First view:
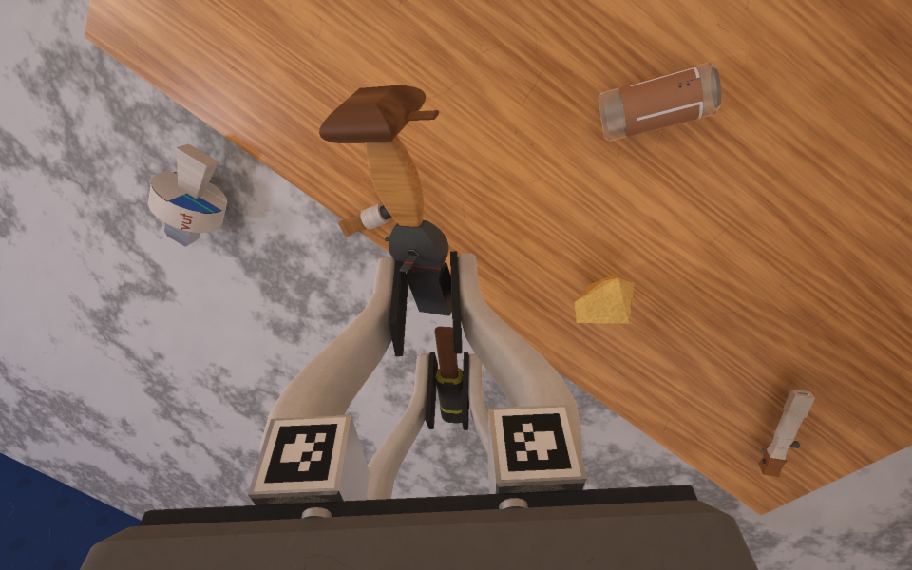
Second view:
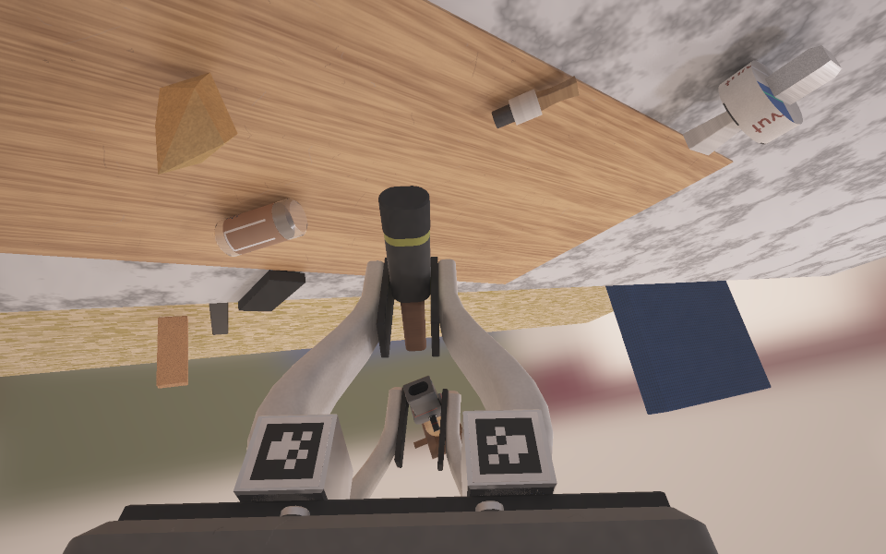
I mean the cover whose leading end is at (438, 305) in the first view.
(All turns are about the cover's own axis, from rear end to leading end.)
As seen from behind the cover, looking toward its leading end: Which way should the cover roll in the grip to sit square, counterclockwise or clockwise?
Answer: counterclockwise

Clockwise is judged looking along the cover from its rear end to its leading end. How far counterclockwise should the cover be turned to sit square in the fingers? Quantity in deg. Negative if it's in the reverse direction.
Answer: 23

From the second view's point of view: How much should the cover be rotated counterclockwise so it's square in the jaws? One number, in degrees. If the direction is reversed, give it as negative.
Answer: -23

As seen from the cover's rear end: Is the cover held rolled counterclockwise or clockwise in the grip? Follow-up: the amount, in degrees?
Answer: 23° clockwise
